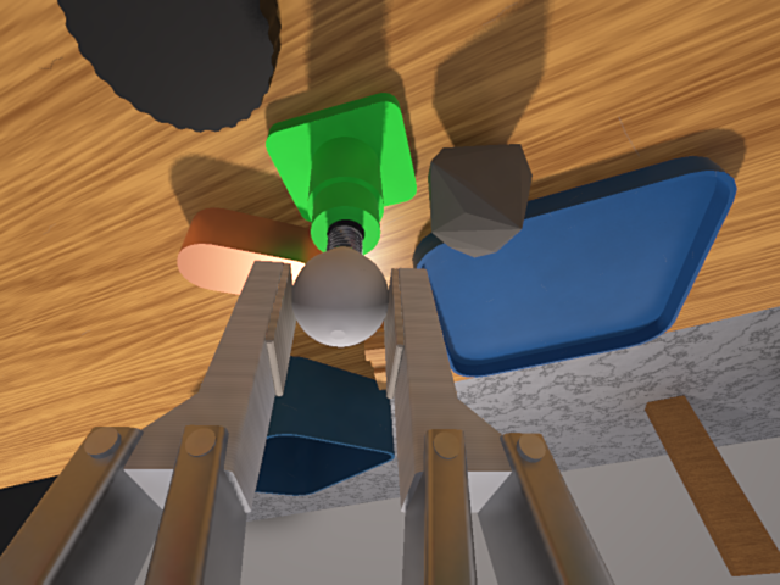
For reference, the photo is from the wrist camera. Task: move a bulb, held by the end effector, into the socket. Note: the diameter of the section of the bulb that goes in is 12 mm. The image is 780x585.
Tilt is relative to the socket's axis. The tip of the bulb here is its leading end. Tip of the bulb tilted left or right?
Right
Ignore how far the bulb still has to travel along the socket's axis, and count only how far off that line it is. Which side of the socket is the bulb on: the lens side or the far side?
the far side
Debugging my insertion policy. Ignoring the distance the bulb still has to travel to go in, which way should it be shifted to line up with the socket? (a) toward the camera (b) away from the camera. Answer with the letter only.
a
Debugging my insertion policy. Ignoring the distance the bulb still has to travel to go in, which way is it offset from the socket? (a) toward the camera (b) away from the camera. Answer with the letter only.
b
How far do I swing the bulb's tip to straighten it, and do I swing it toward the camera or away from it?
6°, toward the camera
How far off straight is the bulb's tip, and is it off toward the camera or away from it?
6°, away from the camera
